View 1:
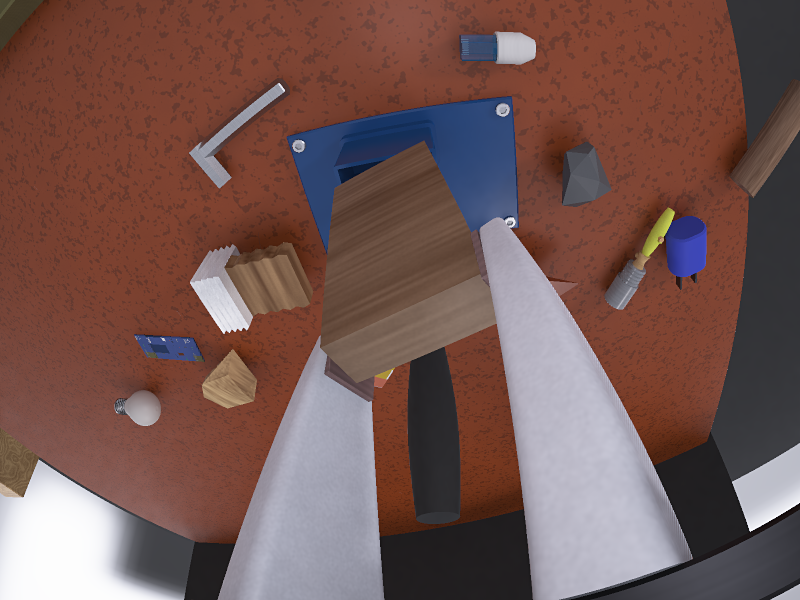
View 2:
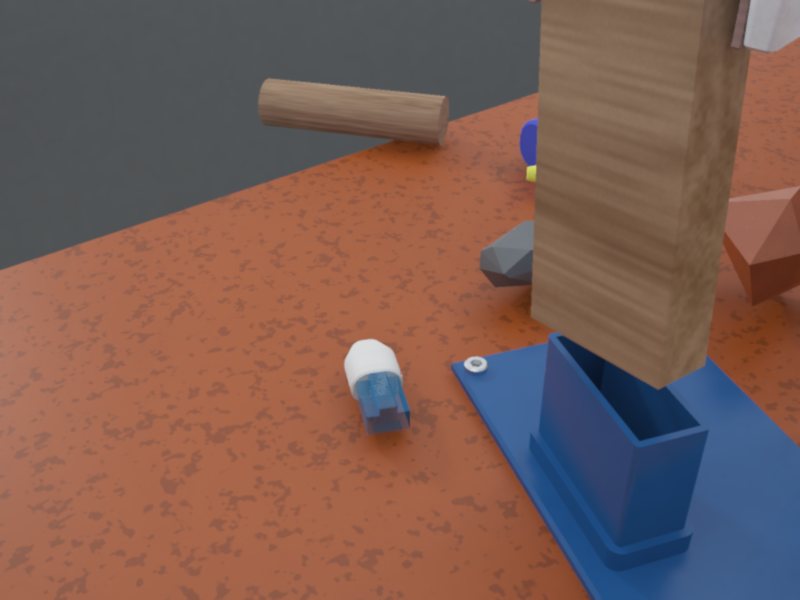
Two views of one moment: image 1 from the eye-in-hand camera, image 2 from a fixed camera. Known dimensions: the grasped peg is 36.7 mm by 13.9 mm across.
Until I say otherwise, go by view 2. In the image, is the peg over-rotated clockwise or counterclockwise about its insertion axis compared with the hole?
counterclockwise

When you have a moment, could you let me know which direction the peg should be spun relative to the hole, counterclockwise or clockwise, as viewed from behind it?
Clockwise

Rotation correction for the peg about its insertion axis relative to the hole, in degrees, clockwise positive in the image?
+16.5

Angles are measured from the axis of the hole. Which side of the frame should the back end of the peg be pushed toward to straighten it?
Right

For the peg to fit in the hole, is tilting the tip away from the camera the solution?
Yes

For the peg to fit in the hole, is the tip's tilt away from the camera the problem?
No

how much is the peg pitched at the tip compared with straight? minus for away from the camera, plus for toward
+5.1°

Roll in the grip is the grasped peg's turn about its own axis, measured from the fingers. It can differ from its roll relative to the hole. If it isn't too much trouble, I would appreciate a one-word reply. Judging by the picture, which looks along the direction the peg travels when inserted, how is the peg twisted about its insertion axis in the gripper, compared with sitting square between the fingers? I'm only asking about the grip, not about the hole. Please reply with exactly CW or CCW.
CW

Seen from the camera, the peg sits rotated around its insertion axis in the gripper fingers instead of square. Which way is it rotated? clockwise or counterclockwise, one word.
clockwise

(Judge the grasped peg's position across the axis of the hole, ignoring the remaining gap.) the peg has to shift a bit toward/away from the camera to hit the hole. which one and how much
away, 1.2 mm

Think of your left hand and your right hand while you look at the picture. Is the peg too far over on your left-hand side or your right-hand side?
It's too far over on the left-hand side.

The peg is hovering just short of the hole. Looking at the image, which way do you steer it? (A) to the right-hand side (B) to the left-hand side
A
